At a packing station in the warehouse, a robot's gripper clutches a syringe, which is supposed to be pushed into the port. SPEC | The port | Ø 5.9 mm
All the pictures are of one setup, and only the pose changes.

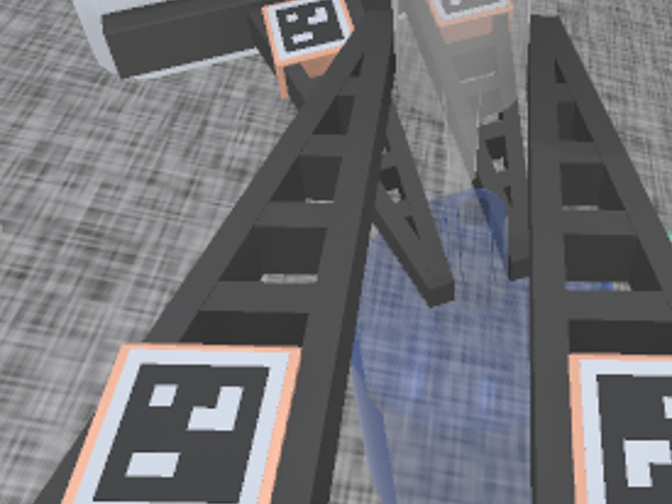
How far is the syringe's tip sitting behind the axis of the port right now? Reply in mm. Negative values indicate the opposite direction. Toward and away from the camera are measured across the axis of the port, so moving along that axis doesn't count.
-0.8
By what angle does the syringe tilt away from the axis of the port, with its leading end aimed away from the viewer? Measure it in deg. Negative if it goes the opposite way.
0
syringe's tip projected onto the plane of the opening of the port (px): (464, 215)
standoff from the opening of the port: 10.3 mm

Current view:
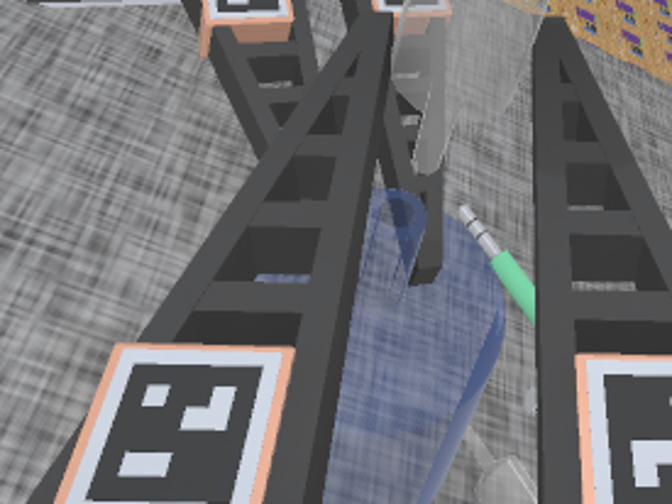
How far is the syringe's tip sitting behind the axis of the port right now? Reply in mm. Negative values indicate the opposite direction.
2.0
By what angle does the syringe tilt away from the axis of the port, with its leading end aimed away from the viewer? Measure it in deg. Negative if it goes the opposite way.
3
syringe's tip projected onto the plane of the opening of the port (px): (412, 207)
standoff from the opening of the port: 11.0 mm

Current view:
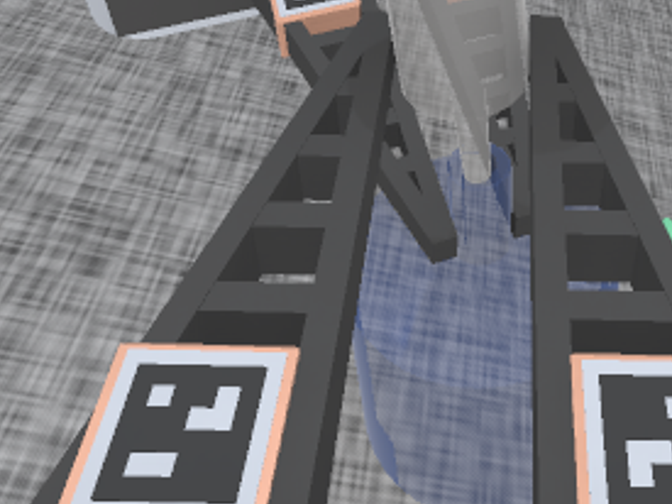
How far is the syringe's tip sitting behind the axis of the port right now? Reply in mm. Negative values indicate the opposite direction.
-3.4
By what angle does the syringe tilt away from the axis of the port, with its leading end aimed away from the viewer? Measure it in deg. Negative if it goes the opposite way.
0
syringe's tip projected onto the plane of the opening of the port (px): (477, 180)
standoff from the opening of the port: 1.8 mm

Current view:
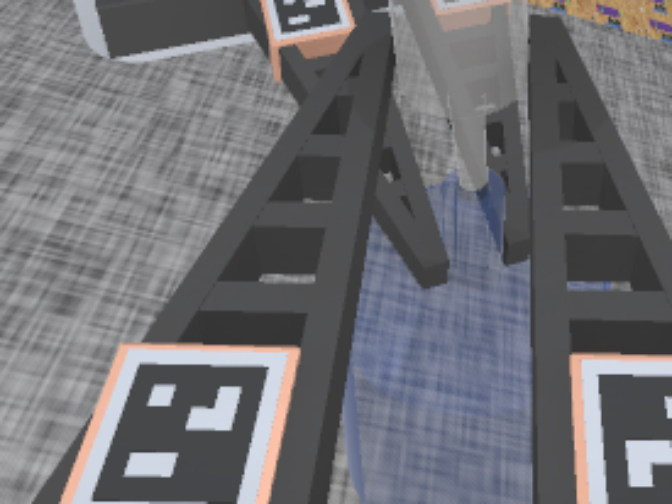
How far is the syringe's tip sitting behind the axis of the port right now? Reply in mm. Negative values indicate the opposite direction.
-3.2
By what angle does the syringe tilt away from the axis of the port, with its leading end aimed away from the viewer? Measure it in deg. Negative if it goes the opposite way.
0
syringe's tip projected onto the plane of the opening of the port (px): (473, 202)
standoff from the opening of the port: 4.8 mm

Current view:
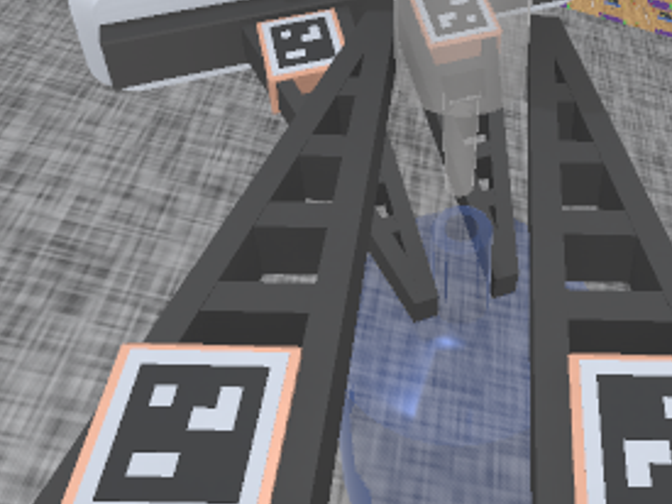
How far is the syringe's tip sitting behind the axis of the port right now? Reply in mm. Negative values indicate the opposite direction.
-6.1
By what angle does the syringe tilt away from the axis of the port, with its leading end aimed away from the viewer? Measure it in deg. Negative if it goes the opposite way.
-5
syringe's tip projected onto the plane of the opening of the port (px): (459, 257)
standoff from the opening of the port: 16.8 mm

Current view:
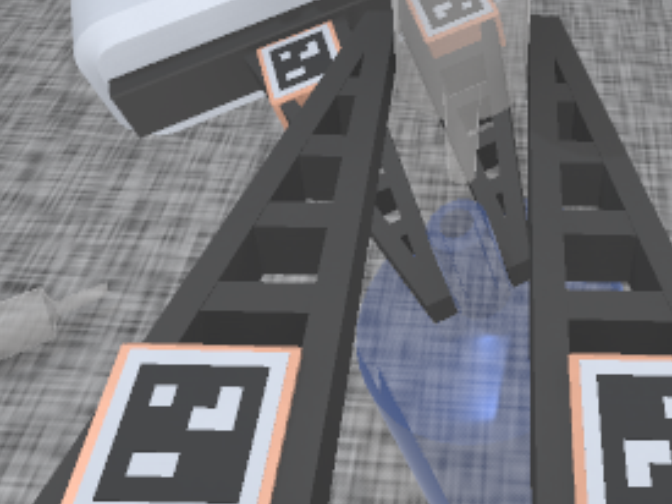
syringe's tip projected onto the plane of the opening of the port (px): (478, 219)
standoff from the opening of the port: 11.6 mm

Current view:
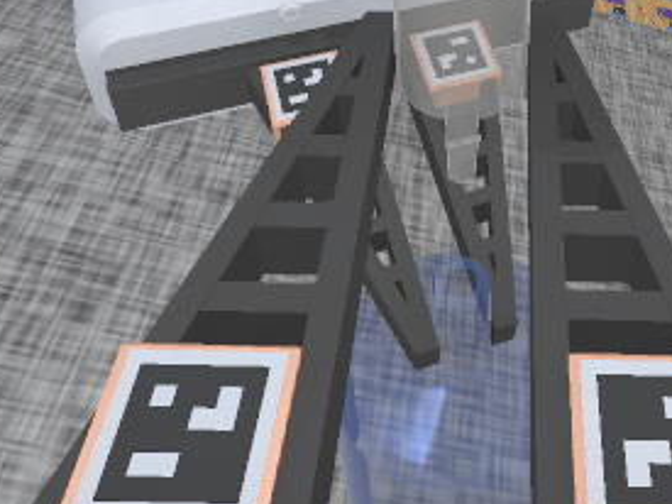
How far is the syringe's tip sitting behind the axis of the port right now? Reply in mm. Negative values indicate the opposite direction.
0.0
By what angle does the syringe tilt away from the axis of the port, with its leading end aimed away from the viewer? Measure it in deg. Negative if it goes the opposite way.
0
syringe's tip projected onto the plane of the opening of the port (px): (461, 282)
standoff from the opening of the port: 28.0 mm

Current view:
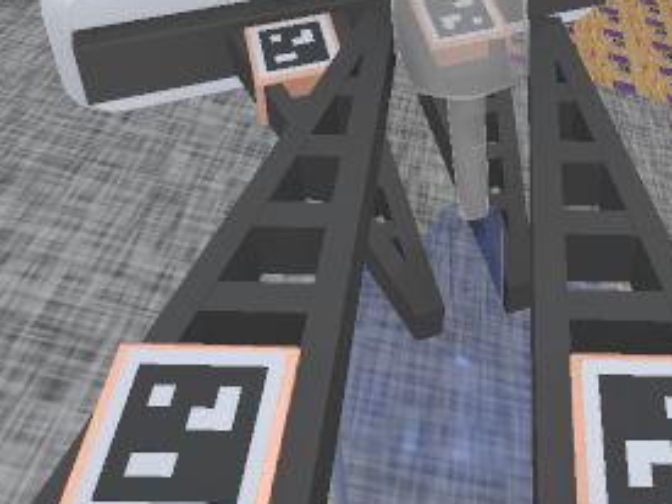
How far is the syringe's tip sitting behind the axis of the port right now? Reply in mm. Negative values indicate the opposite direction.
-1.5
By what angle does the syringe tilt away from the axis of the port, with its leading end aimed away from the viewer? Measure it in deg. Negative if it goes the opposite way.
-17
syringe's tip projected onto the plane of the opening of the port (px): (474, 230)
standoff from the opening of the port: 3.3 mm
